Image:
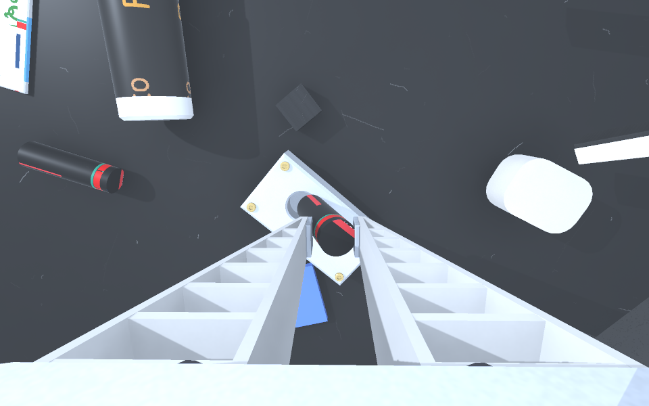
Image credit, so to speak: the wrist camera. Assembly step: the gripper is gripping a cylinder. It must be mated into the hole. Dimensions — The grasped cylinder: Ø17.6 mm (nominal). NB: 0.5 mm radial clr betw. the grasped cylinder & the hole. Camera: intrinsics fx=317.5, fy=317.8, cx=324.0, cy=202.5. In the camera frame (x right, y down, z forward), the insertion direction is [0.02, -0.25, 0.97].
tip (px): [311, 208]
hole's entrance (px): [301, 206]
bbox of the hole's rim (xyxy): [286, 192, 316, 221]
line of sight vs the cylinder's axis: 18.7°
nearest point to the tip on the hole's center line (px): [301, 208]
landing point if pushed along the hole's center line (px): [311, 207]
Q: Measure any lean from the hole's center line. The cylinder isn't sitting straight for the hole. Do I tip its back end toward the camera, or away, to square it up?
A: Away
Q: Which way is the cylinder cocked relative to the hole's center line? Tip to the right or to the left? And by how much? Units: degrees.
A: left, 15.0°
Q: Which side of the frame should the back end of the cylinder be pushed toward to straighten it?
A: Left
